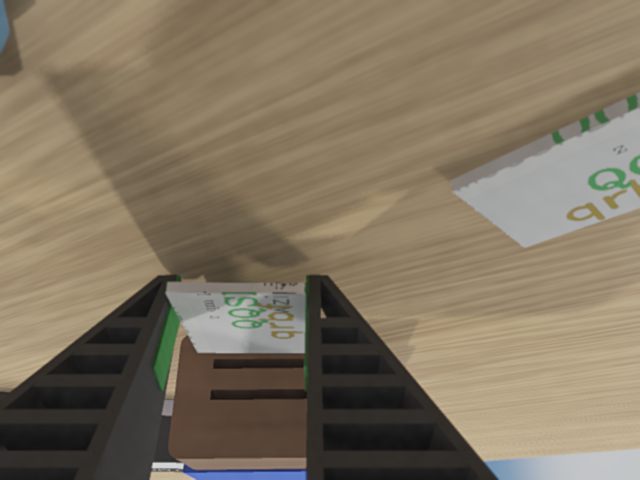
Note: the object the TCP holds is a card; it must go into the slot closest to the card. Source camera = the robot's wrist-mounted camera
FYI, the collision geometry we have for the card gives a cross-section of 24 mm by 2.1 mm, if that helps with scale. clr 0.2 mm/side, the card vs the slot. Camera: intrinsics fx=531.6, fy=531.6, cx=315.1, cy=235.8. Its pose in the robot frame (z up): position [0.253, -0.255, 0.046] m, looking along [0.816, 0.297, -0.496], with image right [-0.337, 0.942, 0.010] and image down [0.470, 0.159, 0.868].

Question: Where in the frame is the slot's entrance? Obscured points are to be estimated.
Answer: [263, 363]
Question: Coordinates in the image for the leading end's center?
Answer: [251, 348]
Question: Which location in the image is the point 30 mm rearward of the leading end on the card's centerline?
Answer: [237, 292]
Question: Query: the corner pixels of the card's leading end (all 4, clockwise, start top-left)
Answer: [198, 343], [305, 344], [305, 353], [197, 352]
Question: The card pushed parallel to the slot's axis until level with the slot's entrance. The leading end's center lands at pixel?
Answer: [256, 363]
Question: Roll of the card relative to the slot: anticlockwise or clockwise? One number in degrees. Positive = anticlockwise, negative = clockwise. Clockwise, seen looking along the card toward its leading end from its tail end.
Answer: -1
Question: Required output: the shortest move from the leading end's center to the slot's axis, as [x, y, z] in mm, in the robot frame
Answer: [-0.5, 1.4, -0.1]
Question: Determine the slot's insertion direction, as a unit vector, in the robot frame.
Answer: [0.94, 0.34, 0.00]
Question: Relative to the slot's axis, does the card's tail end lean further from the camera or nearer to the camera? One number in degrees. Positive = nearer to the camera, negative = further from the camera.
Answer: -1
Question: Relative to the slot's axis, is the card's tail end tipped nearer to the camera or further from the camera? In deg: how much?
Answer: further, 1°
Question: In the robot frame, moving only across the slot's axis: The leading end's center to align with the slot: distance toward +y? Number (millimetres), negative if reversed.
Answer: 1.4
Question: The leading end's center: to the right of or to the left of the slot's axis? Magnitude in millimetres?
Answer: left, 1.4 mm
